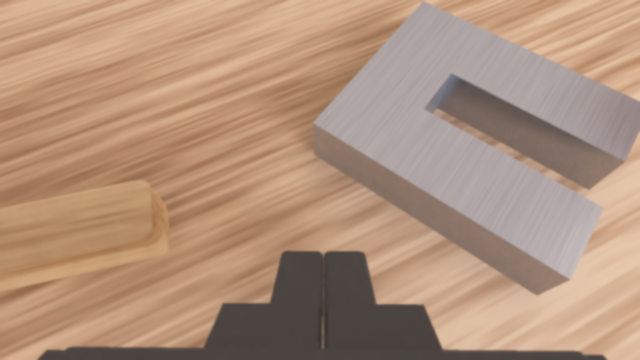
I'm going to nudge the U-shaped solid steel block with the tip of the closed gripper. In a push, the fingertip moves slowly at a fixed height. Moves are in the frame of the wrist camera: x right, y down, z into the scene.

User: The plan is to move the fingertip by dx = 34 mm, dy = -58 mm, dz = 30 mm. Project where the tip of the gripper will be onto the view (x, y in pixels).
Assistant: [406, 110]

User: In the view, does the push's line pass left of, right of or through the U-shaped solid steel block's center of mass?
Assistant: Left of it

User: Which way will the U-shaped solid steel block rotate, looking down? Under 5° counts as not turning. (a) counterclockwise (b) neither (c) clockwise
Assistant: c
